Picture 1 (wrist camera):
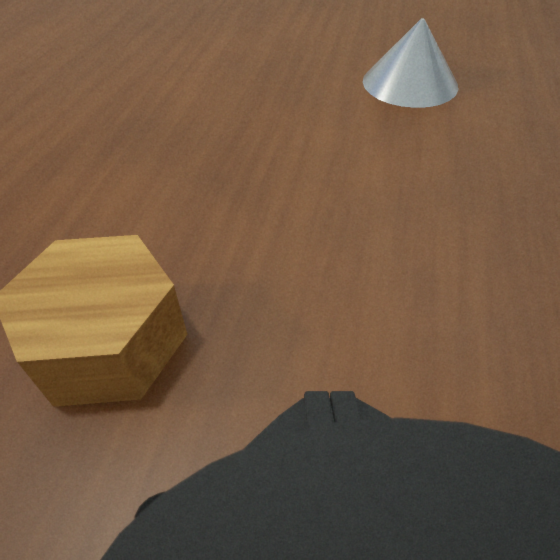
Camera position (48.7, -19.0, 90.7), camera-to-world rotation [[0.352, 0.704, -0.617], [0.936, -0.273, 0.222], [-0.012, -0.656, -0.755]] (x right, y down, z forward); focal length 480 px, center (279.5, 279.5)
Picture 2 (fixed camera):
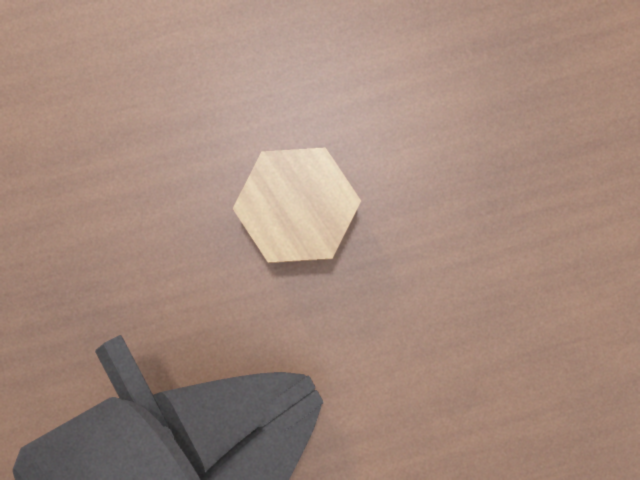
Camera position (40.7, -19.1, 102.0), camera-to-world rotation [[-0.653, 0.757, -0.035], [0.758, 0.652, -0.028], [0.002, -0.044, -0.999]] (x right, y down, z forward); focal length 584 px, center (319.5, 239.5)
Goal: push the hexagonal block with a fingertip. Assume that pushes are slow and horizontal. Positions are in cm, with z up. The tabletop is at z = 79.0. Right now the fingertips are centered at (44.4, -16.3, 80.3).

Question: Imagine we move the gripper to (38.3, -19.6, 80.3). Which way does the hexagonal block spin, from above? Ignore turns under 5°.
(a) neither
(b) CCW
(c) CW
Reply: b
